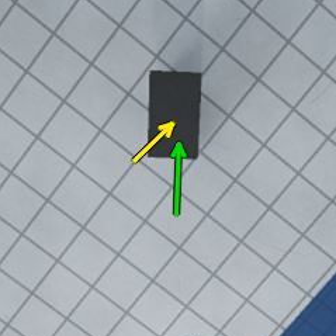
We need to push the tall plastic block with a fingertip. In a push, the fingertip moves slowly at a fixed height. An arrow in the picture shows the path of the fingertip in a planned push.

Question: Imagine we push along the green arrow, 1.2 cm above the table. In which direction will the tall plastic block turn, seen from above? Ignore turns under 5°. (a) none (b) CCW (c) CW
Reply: a
